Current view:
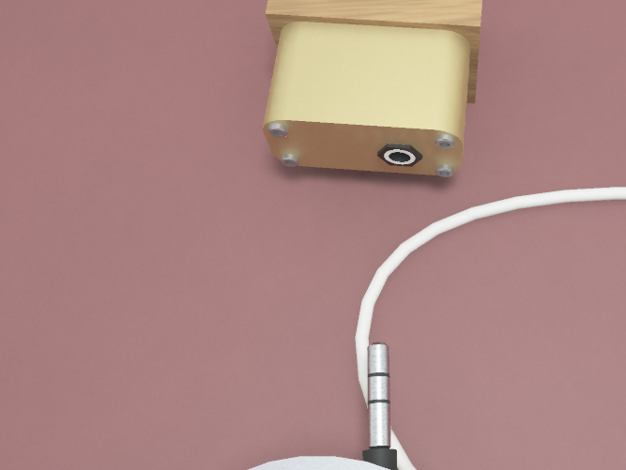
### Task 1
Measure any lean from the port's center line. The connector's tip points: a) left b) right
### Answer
a
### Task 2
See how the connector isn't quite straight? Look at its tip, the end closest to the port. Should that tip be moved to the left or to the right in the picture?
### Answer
Right
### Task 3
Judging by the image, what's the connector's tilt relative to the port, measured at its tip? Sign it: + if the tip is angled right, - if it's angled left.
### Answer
-7°
